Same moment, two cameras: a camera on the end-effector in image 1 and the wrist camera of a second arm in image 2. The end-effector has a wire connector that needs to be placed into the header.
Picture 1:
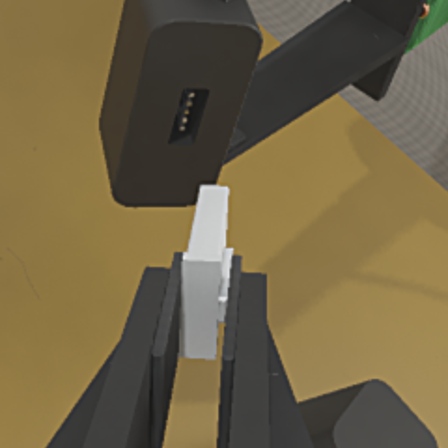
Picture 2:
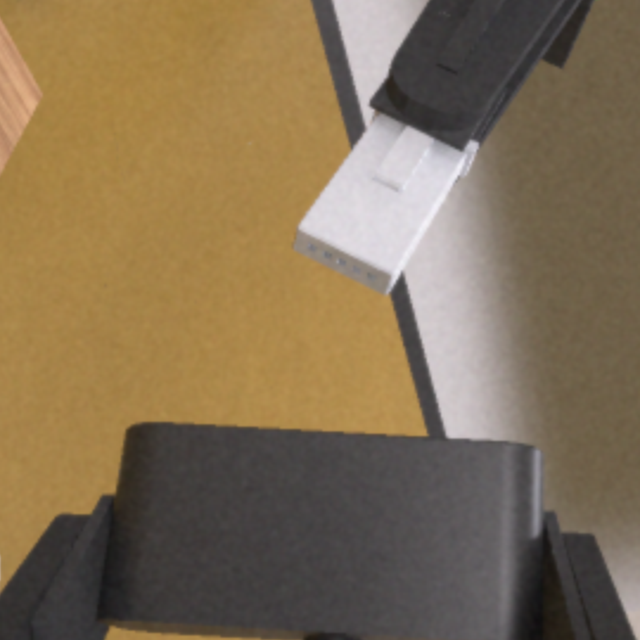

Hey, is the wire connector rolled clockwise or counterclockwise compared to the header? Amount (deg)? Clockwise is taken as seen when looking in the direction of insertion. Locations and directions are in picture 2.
9° counterclockwise
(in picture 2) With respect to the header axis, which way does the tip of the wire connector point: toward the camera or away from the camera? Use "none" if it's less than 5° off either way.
Toward
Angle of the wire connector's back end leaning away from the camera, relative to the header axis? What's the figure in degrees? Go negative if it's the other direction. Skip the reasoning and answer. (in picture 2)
21
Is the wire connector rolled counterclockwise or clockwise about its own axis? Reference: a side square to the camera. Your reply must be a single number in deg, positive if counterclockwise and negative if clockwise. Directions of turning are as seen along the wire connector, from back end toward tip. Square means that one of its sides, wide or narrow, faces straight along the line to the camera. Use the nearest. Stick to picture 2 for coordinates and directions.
-10
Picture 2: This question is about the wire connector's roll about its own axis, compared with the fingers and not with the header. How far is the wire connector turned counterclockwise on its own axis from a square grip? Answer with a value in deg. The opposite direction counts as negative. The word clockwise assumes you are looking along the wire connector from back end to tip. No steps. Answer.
0
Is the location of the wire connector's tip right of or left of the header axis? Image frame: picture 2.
Left
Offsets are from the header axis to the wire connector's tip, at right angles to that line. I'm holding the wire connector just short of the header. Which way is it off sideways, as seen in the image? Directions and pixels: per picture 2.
Left.
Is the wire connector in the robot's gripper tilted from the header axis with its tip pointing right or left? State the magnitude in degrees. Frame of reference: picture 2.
21° left
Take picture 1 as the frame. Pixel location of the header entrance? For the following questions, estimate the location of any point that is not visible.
(188,117)
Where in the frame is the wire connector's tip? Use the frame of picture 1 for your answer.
(212,222)
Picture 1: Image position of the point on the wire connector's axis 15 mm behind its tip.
(205,267)
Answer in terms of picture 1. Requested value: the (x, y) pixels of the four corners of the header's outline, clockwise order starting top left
(183,88), (210,89), (193,145), (167,145)
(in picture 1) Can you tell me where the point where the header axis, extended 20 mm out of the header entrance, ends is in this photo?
(213,199)
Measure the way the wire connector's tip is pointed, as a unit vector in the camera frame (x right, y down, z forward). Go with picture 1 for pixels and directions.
[0.00, -0.27, 0.96]
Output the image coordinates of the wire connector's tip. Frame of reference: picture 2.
(341,262)
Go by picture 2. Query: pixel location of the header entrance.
(348,451)
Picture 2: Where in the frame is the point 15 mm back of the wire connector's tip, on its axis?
(391,185)
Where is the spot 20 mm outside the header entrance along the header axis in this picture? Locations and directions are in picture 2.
(361,283)
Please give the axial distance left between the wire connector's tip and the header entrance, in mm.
22.6
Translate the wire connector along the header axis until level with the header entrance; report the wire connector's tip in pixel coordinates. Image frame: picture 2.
(325,450)
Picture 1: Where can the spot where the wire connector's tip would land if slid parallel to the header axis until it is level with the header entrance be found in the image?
(184,128)
